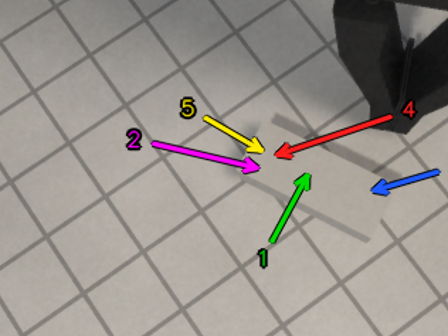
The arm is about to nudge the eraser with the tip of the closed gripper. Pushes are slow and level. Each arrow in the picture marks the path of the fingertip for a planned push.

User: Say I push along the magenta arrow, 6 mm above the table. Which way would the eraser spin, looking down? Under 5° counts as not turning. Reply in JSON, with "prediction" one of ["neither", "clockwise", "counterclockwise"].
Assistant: {"prediction": "neither"}

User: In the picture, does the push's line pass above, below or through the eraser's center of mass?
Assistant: Through it
